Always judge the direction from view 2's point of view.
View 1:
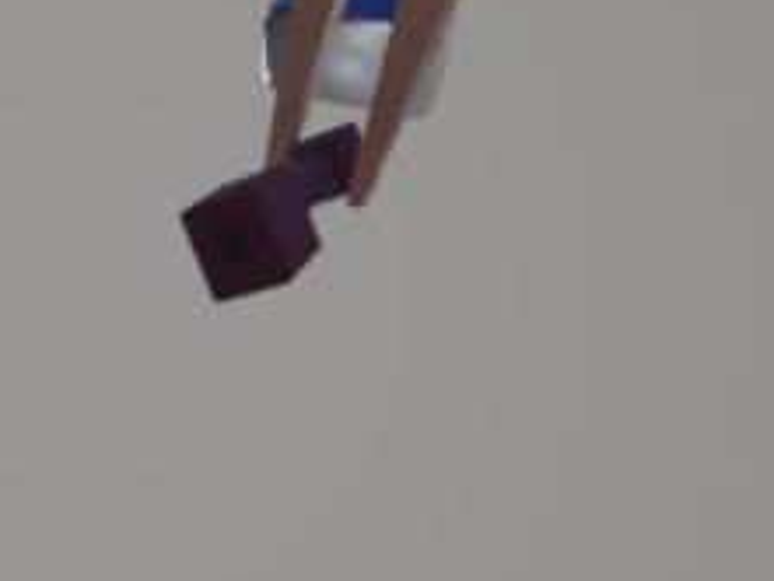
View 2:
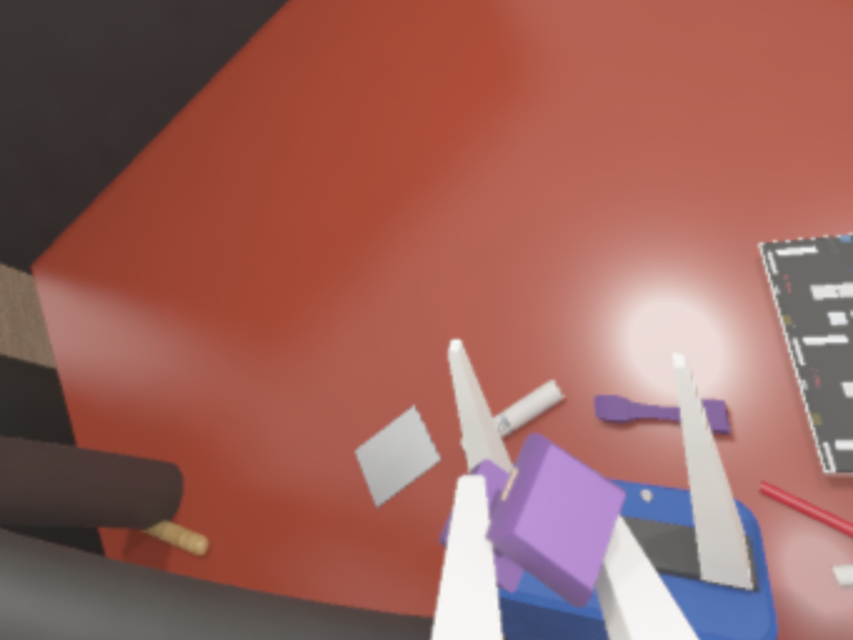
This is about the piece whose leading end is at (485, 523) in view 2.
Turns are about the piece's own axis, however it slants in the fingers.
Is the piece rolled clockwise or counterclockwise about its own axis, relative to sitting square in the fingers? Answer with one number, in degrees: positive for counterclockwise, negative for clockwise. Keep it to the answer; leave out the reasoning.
-29

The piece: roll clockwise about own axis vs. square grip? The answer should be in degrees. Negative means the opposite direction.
29

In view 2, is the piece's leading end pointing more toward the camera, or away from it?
Away
